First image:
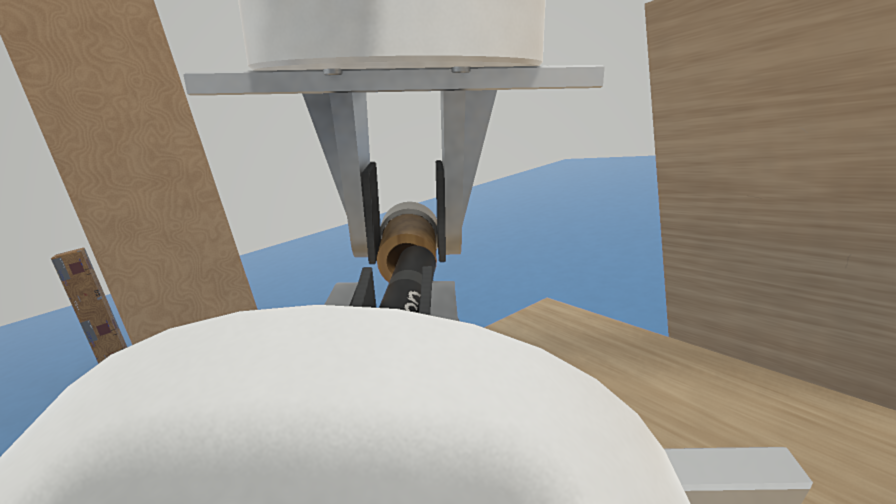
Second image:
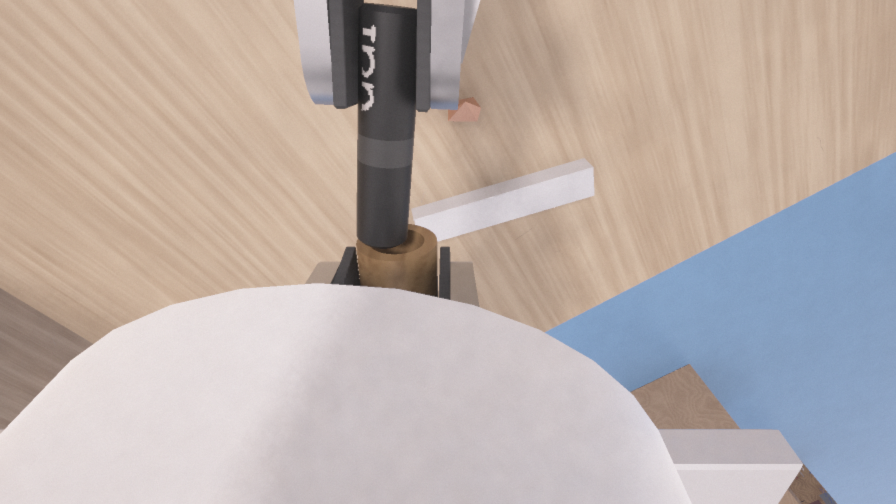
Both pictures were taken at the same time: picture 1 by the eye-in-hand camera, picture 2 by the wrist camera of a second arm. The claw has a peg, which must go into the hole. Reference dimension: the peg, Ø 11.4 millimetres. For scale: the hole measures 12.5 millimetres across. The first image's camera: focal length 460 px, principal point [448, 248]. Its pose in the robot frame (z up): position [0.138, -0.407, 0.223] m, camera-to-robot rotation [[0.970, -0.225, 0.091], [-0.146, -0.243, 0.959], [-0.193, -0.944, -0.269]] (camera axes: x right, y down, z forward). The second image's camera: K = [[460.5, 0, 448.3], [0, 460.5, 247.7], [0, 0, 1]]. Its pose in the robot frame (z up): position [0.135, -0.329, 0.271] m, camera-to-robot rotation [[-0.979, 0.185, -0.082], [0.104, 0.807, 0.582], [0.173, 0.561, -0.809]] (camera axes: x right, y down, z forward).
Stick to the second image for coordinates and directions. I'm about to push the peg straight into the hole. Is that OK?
No. Swing the peg's tail end 5.9° left, pivoting on its tip. Shift the peg 3.3 mm right. Then guide it straight in.
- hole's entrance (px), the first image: [406, 261]
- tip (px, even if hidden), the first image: [417, 261]
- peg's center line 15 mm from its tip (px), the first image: [411, 283]
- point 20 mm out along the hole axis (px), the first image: [404, 291]
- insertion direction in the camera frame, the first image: [-0.05, -0.37, 0.93]
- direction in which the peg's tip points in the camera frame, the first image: [0.06, -0.37, 0.93]
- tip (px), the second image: [381, 238]
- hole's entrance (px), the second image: [396, 240]
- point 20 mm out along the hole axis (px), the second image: [391, 154]
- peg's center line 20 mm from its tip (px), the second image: [385, 152]
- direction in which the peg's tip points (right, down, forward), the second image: [-0.10, 0.87, 0.48]
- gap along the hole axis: 0.6 mm
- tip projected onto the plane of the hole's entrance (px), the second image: [382, 241]
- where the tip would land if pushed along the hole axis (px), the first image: [417, 260]
